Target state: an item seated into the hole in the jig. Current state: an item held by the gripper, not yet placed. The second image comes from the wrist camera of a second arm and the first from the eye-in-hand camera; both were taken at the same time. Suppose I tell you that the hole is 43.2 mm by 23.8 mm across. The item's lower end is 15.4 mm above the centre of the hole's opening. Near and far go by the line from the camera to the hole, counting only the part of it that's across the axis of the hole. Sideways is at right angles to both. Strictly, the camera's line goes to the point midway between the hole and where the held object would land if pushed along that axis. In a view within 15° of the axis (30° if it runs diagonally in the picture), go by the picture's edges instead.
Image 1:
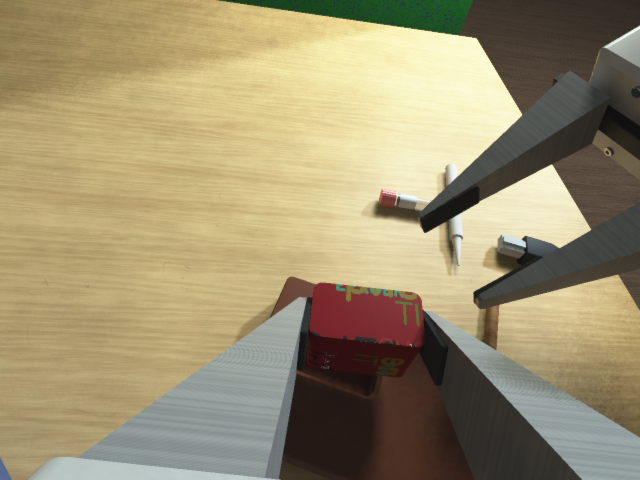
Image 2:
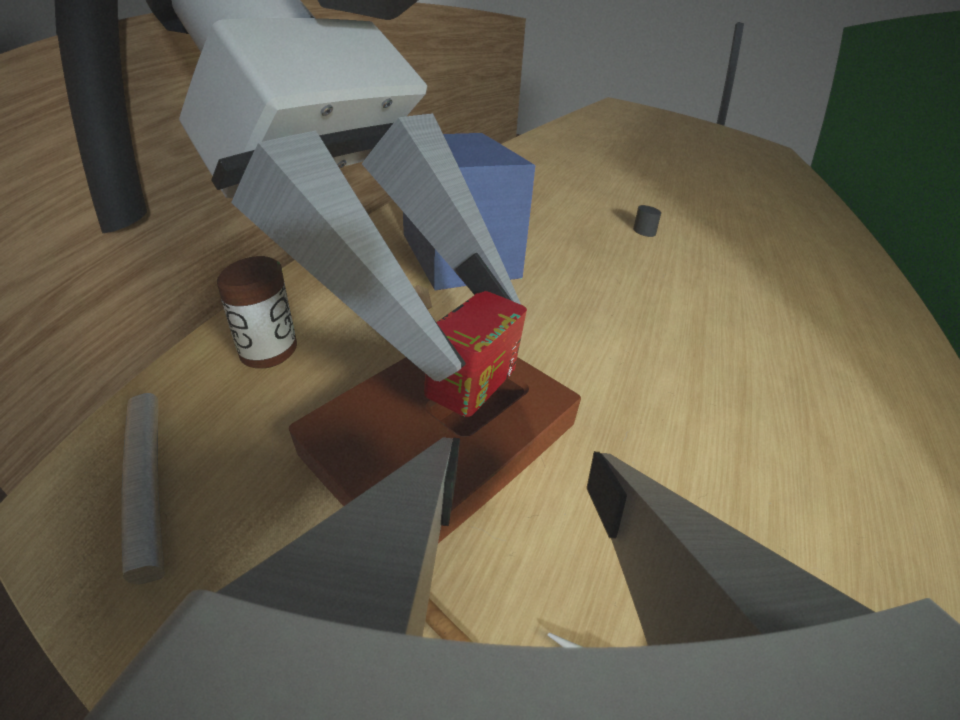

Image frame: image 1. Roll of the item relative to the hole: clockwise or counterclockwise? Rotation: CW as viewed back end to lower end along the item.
Counterclockwise
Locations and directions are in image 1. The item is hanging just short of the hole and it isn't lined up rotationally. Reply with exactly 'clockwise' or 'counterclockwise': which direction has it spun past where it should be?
counterclockwise
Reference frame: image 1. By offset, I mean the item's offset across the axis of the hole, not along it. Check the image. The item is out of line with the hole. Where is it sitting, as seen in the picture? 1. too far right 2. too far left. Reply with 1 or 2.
1
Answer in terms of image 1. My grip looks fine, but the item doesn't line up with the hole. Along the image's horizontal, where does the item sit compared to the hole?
To the right of it.
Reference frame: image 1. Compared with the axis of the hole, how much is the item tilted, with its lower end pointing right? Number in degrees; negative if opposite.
5
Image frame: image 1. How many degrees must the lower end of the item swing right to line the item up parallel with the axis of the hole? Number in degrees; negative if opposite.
-5
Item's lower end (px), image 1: (356, 347)
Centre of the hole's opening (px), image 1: (335, 356)
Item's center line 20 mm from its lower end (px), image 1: (363, 326)
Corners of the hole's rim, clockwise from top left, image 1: (301, 319), (384, 349), (373, 397), (283, 364)
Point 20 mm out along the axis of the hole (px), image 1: (343, 340)
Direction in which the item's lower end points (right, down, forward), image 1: [-0.07, 0.63, 0.77]
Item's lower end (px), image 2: (471, 380)
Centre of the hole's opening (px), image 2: (478, 397)
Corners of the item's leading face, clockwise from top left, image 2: (420, 394), (474, 347), (517, 367), (468, 419)
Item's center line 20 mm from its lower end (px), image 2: (477, 341)
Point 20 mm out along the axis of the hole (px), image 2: (481, 363)
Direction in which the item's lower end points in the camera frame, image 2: [-0.12, 0.79, 0.61]
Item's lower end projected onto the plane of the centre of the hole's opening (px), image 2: (470, 405)
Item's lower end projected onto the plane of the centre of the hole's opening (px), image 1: (349, 359)
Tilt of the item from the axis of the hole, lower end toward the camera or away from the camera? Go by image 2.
Toward
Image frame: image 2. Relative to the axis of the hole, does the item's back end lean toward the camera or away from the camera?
Away
